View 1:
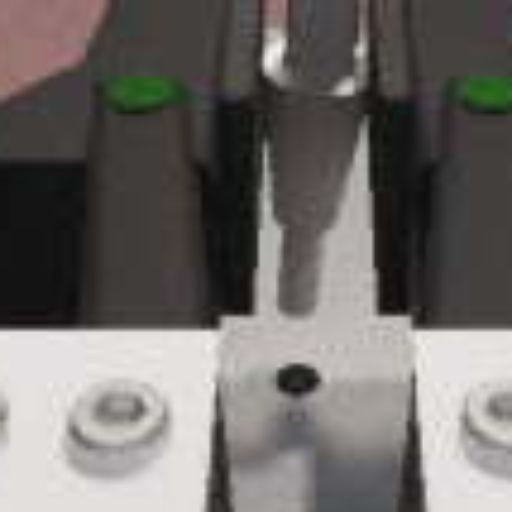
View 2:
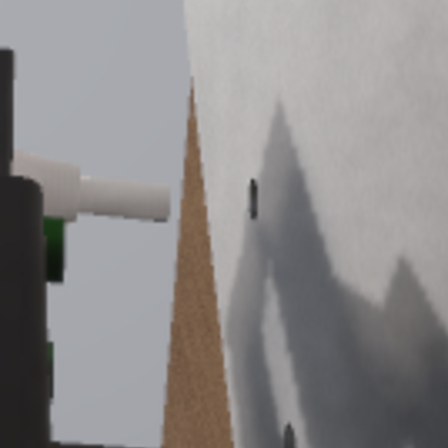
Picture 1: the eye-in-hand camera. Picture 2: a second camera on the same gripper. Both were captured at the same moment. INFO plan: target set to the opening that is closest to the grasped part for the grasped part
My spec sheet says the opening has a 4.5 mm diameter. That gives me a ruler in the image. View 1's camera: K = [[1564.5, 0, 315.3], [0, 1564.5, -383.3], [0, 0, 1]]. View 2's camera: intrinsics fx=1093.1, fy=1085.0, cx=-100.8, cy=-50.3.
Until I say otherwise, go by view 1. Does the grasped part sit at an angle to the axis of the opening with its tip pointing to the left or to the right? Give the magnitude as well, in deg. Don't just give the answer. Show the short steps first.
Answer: Tip at [296, 305]
30 mm back along its center line: [323, 13]
If it were straight, that would be at [295, 12]
The difference has a component of 28.0 px to the right
At about 11.13 px/mm, that's 28.0 / 11.13 = 2.5 mm
Its rear end leans asin(2.5 / 30) = 5° that way, so its tip points to the left
Final answer: left, 5°
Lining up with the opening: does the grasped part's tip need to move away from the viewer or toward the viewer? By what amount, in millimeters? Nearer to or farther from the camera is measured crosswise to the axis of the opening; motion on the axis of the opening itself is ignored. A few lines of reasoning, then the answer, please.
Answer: View 1: tip at [296, 305], opening at [297, 379]
View 2: tip at [167, 203], opening at [253, 199]
Let g be the gap along the axis, d the offset away from view 1's camera, and s the offset to the right in view 1
s ≈ 0.0 mm
In view 1 it looks 6.3 mm out along the axis: 0.78 g + 0.63 d = 6.3
In view 2 it looks 0.9 mm across the axis (down is positive): -0.74 d - 0.67 s = 0.9
Solving: g = 9.1 mm, d = -1.2 mm
Final answer: away, 1.2 mm
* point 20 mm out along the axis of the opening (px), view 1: [296, 193]
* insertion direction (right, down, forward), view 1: [0.00, 0.98, 0.22]
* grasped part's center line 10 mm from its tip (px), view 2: [72, 193]
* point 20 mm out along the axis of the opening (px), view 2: [62, 189]
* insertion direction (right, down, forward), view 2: [0.99, 0.03, -0.10]
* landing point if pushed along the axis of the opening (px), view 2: [255, 208]
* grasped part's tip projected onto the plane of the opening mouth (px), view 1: [296, 388]
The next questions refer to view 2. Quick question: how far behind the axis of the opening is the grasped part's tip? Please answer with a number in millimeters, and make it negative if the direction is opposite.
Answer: -0.8
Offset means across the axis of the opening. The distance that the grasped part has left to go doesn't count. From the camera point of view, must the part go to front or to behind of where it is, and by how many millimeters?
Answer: To behind, 0.8 mm
